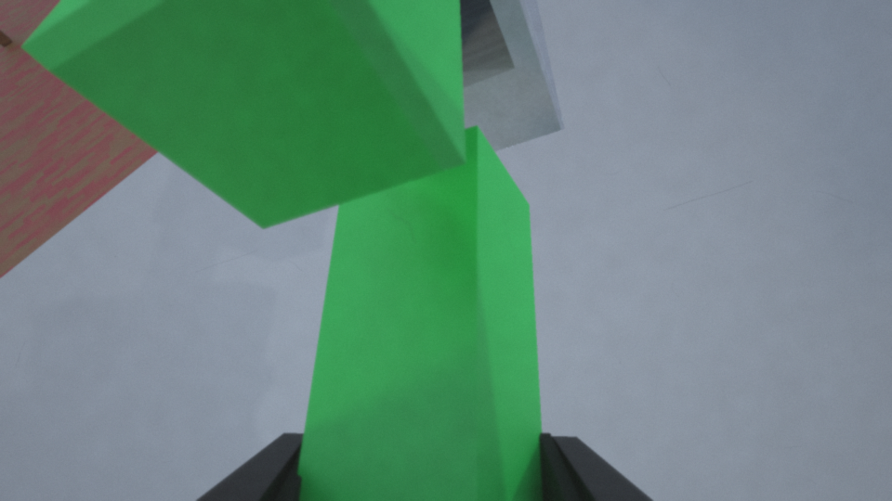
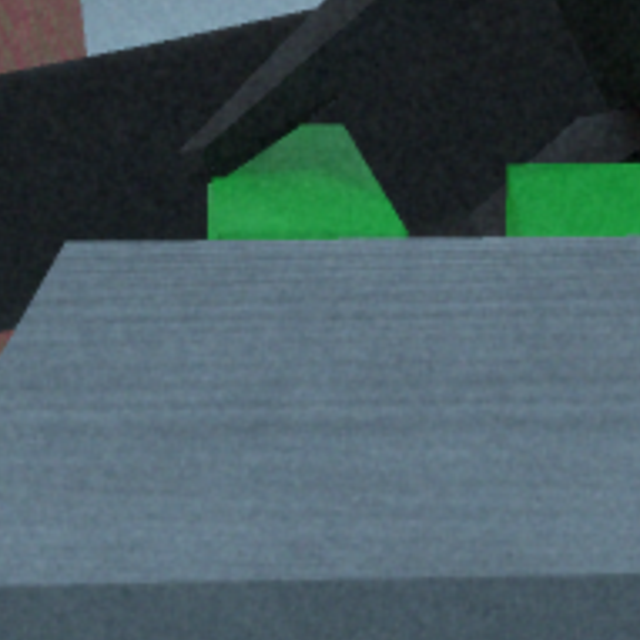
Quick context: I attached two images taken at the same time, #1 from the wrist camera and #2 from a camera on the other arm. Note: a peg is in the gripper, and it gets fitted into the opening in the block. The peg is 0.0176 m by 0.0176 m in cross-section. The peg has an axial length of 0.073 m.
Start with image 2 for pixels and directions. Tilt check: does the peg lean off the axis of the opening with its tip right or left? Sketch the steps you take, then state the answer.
Tip at [313, 327]
50 mm back along its center line: [284, 224]
If it were straight, that would be at [330, 186]
The difference has a component of 43.2 px left
At about 8.44 px/mm, that's 43.2 / 8.44 = 5.1 mm
Its back end leans asin(5.1 / 50) = 6° that way, so its tip points right
Answer: Right
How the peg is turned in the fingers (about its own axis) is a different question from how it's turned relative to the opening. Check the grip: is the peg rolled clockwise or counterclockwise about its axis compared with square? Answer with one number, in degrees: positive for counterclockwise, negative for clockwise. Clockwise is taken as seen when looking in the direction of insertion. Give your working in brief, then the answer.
Across its tip, its midline runs from [230, 327] to [394, 326]
Square in the fingers, that would run from [241, 365] to [384, 288]
So it's rolled about 29° counterclockwise
Answer: 29
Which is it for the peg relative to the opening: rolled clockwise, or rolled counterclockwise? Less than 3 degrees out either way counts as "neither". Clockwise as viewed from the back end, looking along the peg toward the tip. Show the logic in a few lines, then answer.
Across its tip, its midline runs from [230, 327] to [394, 326]
Matched to the opening, that would run from [230, 330] to [394, 323]
So it's rolled about 2° counterclockwise
Answer: neither
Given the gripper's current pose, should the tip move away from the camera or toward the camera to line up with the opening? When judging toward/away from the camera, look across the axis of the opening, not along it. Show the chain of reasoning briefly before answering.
Image 2: tip at [313, 327], opening at [378, 387]
Image 1: tip at [442, 178], opening at [435, 40]
Let g be the gap along the axis, d the offset away from image 2's camera, and s the offset to the right in image 2
s ≈ -6.1 mm
In image 2 it looks 5.6 mm out along the axis: 0.37 g - 0.93 d - 0.05 s = 5.6
In image 1 it looks 16.3 mm out along the axis: 0.53 g + 0.44 d - 0.72 s = 16.3
Solving: g = 20.4 mm, d = 2.4 mm
Answer: Toward
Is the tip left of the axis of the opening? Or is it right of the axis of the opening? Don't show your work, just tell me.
Left
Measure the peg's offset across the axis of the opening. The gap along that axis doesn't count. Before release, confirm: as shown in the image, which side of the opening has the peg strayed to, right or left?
Left
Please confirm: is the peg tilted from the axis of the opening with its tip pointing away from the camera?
No
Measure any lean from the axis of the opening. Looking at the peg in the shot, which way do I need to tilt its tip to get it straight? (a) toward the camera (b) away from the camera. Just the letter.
b
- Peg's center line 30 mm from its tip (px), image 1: [432, 424]
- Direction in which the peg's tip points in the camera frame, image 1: [0.03, -0.90, 0.43]
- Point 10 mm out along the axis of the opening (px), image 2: [379, 345]
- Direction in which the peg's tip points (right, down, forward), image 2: [0.15, 0.24, -0.96]
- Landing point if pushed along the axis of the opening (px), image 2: [303, 409]
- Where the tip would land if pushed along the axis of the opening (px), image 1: [442, 79]
